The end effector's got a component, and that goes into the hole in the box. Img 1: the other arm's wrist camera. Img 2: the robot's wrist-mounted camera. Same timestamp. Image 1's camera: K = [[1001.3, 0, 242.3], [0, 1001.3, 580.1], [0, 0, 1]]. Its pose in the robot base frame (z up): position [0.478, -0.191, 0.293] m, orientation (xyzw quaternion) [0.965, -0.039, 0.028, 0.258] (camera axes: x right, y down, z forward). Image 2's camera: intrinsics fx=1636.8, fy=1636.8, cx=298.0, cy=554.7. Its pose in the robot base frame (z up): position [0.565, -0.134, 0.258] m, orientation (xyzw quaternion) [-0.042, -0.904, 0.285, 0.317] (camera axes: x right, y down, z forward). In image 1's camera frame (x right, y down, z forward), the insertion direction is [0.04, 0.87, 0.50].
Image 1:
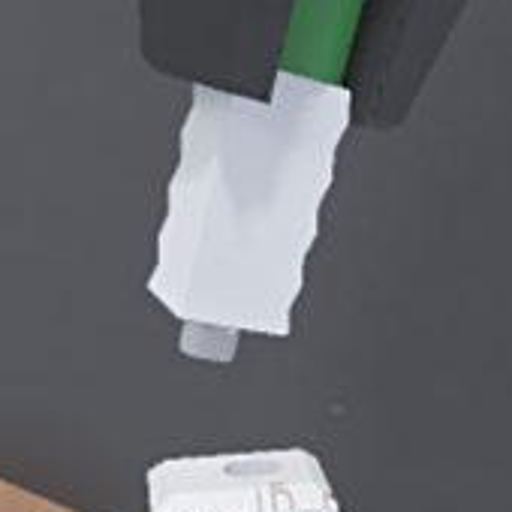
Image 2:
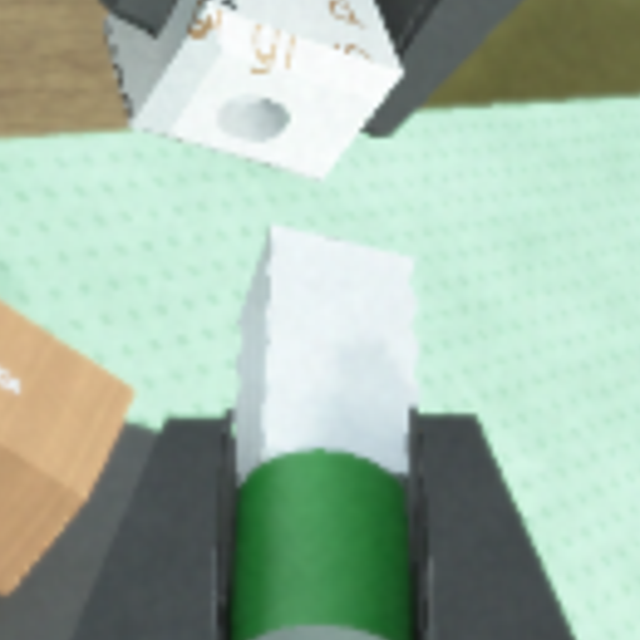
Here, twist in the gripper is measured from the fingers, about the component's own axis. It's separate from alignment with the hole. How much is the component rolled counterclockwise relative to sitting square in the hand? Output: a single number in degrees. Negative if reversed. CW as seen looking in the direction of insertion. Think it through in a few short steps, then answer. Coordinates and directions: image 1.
Across its tip, its midline runs from (180, 349) to (230, 357)
Square in the fingers, that would run from (184, 352) to (226, 354)
So it's rolled about 17° clockwise
=> -17
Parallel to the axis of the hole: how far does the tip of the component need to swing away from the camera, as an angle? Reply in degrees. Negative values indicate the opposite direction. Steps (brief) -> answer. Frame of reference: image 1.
If it were straight, the component would be seen about 73° from end-on
It's seen about 75° from end-on
Its rear end leans 75 - 73 = 2° farther from the camera, so its tip points closer to the camera
=> 2
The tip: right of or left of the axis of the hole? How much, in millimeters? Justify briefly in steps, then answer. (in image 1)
Tip at (205, 353), hole at (251, 467)
Gap along the axis ≈ 13.8 mm
Pushed straight in, it lands at (213, 466)
Its miss has a component of 38.9 px left
Scale that way ≈ 8.44 px/mm
Offset = 38.9 / 8.44 = 4.6 mm
=> 4.6 mm left
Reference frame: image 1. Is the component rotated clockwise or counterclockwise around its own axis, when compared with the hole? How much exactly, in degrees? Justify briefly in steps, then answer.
Across its tip, its midline runs from (180, 349) to (230, 357)
Matched to the hole, that would run from (179, 347) to (232, 359)
So it's rolled about 15° counterclockwise
=> 15° counterclockwise
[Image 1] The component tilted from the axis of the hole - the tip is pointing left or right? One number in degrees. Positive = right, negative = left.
-17
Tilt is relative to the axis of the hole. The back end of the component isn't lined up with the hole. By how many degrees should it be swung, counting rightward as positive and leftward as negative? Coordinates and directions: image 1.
-17°
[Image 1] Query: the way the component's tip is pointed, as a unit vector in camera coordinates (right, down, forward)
[-0.26, 0.86, 0.45]
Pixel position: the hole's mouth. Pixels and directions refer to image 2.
(252, 118)
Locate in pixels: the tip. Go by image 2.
(324, 253)
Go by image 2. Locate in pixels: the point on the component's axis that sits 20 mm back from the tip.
(323, 416)
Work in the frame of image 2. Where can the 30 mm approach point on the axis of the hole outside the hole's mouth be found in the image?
(337, 381)
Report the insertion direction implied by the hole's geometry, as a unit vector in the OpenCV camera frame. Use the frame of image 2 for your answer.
[-0.24, -0.83, 0.50]
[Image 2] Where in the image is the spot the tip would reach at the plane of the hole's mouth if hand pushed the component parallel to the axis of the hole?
(287, 141)
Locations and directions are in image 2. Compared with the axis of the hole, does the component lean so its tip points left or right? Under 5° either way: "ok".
Right
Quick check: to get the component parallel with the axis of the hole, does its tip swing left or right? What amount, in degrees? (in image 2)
12° left
